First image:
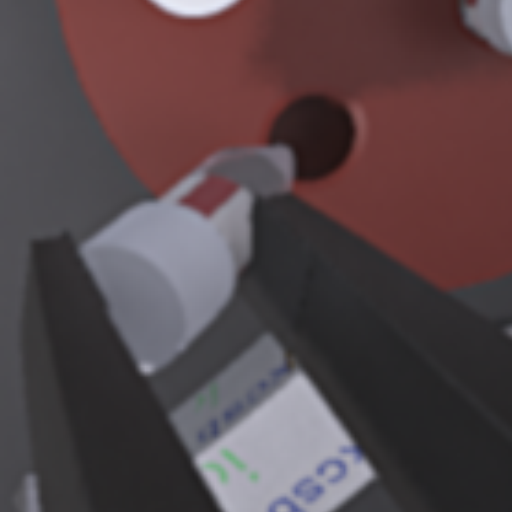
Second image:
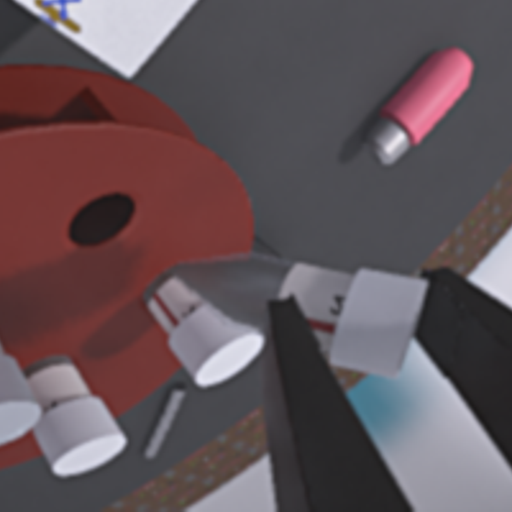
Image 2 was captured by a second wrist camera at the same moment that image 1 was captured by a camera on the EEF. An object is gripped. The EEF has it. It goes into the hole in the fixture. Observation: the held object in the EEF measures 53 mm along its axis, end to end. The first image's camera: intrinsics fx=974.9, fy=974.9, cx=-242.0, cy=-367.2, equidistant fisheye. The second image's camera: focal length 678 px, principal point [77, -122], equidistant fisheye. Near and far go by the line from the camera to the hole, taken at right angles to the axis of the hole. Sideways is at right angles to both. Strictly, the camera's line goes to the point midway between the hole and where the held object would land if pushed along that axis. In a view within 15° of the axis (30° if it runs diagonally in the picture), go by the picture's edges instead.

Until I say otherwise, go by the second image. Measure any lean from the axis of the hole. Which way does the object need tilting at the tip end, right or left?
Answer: Right
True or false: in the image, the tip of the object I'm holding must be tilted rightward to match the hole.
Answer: True
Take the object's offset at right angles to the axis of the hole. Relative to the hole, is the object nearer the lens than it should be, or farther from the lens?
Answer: Farther
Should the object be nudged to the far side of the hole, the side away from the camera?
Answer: No
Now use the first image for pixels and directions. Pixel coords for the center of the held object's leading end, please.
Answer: [280, 157]
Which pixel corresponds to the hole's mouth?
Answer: [312, 139]
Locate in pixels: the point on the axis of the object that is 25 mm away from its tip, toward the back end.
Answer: [216, 221]
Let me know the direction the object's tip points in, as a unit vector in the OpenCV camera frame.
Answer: [0.79, 0.02, 0.62]
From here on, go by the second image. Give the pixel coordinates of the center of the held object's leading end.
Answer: [177, 270]
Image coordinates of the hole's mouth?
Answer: [103, 222]
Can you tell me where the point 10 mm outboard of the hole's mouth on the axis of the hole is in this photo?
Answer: [123, 251]
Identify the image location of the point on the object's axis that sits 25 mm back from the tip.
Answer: [281, 300]
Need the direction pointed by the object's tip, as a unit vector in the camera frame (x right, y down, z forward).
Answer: [-0.80, -0.01, 0.60]
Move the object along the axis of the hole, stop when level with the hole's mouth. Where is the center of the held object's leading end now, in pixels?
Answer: [134, 216]
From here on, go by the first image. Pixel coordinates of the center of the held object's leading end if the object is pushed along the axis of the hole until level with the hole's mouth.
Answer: [270, 135]
